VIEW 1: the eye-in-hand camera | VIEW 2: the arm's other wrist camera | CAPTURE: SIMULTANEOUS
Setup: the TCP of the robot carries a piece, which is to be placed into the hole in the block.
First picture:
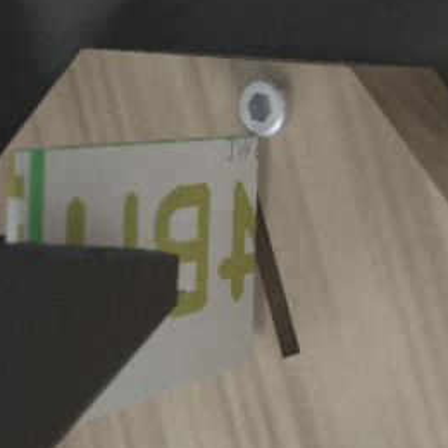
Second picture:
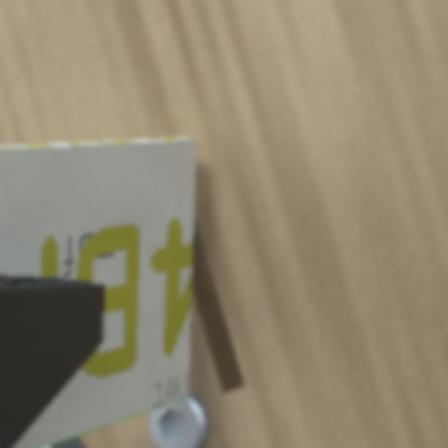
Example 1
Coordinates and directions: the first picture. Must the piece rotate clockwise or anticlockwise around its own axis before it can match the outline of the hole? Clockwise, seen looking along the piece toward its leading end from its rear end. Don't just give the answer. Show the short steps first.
Across its leading end, its midline runs from (244, 360) to (251, 135)
Matched to the hole, that would run from (278, 358) to (217, 140)
So it's rolled about 21° clockwise
So: anticlockwise
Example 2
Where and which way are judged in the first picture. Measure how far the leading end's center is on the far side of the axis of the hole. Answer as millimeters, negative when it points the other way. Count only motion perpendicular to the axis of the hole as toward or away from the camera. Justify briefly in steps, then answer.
The first picture: leading end at (247, 248), hole at (262, 245)
The second picture: leading end at (183, 267), hole at (197, 265)
Let g be the gap along the axis, d the offset away from the first picture's camera, and s the offset downward in the first picture
s ≈ 0.1 mm
In the first picture it looks 1.5 mm out along the axis: 0.65 g + 0.76 d = 1.5
In the second picture it looks 1.2 mm out along the axis: 0.51 g - 0.86 d - 0.02 s = 1.2
Solving: g = 2.3 mm, d = 0.0 mm
So: 0.0
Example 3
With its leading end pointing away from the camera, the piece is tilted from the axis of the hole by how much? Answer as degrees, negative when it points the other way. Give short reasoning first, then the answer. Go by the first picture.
Leading end at (247, 248)
10 mm back along its center line: (187, 261)
If it were straight, that would be at (180, 261)
The difference has a component of 6.7 px nearer to the camera
At about 7.47 px/mm, that's 6.7 / 7.47 = 0.9 mm
Its rear end leans asin(0.9 / 10) = 5° that way, so its leading end points further from the camera
So: +5
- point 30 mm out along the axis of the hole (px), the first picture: (32, 288)
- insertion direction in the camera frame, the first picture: [0.50, -0.03, 0.86]
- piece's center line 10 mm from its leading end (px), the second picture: (114, 281)
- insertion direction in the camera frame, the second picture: [0.34, -0.02, 0.94]
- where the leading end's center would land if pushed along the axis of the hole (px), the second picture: (196, 264)
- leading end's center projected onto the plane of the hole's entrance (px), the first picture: (262, 245)
